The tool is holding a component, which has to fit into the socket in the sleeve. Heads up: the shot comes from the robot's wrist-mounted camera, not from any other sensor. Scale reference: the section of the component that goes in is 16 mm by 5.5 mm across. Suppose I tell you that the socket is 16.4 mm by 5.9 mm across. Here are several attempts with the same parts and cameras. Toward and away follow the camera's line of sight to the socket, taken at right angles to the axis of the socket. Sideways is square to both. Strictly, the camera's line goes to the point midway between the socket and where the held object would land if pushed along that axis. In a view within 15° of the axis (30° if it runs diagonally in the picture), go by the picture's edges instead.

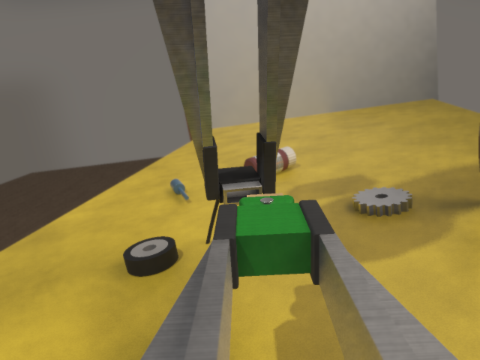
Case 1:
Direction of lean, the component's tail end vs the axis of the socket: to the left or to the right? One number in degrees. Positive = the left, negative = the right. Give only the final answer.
8

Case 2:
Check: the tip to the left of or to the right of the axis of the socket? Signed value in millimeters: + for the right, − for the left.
8

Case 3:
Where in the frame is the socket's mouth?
(243, 196)

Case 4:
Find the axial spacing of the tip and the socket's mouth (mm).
20 mm

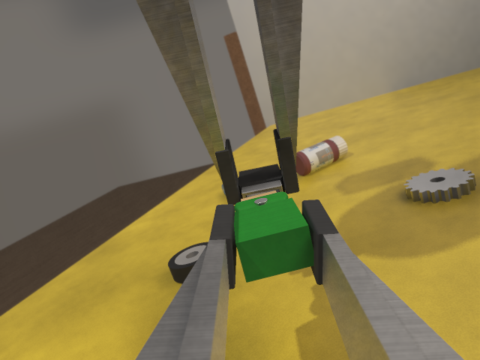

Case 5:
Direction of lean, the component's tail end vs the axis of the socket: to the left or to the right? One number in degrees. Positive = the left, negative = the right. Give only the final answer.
-4

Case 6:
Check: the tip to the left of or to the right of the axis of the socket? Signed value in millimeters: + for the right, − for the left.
-2

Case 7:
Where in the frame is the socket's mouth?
(263, 197)

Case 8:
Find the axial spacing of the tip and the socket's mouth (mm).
11 mm

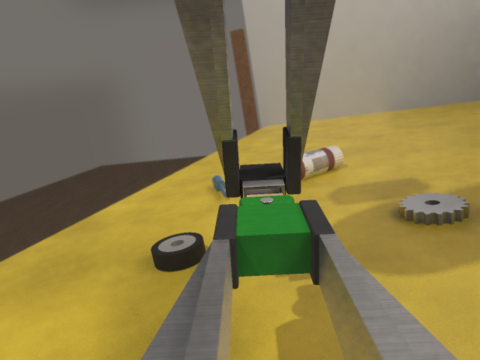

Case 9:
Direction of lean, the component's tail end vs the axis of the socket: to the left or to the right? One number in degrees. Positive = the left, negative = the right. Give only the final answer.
0

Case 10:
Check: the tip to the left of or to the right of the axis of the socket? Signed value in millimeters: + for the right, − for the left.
0

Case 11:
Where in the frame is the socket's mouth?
(264, 194)

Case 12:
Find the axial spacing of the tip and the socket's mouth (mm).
7 mm

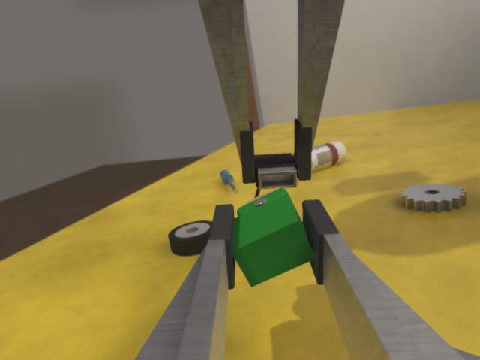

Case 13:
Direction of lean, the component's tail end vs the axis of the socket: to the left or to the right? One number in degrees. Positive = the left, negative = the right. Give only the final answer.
0

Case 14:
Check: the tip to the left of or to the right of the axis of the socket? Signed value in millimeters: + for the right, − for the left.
-8

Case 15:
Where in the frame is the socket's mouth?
(277, 180)

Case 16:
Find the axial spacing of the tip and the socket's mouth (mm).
24 mm

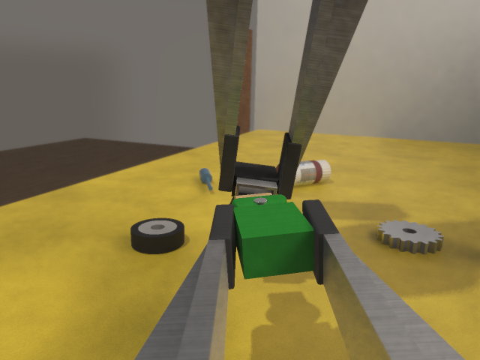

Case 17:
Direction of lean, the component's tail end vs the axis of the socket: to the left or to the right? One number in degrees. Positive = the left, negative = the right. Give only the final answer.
-8

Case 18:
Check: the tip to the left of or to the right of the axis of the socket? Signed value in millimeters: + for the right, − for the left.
-1

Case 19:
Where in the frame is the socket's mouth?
(255, 194)

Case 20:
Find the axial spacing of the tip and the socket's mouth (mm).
10 mm

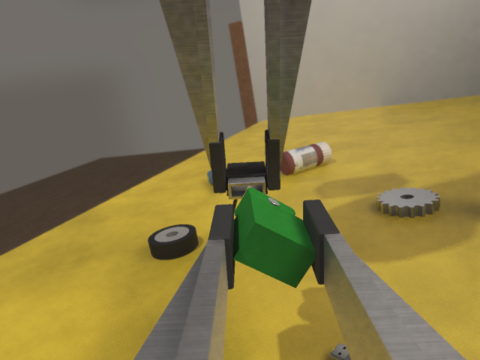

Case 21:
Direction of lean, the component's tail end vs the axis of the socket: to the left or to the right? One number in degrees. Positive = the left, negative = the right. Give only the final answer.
-3

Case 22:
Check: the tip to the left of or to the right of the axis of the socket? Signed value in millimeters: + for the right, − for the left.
7

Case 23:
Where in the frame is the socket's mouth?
(246, 190)

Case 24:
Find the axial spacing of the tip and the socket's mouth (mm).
27 mm

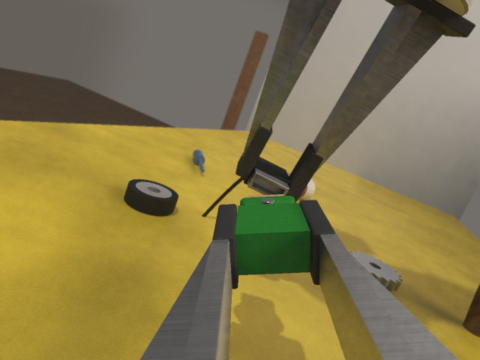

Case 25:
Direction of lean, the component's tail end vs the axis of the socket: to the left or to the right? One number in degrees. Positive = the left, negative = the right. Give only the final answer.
1

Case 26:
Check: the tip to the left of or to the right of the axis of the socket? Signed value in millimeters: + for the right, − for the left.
-2

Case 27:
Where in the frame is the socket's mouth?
(268, 188)

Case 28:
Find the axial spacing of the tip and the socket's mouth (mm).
23 mm

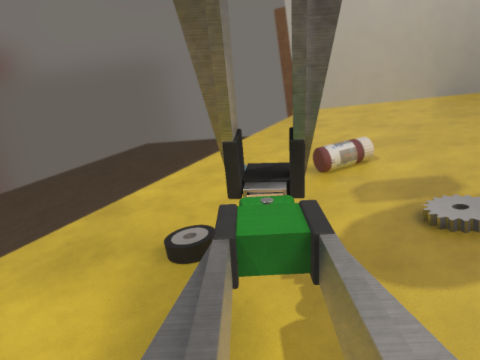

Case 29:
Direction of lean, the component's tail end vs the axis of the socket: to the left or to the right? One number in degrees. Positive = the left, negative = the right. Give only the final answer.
-6

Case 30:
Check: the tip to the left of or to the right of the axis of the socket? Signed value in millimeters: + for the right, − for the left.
0

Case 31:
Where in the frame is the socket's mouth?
(265, 198)

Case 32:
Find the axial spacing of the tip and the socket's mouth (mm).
1 mm
